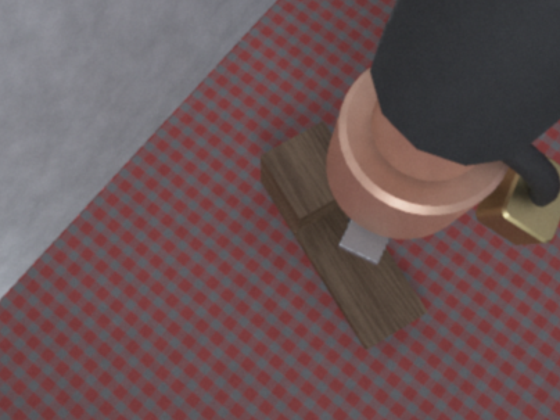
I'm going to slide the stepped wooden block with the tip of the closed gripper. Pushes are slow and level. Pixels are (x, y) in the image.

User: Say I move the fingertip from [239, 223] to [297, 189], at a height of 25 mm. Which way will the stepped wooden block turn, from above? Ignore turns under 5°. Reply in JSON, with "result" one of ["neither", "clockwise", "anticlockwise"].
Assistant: {"result": "clockwise"}
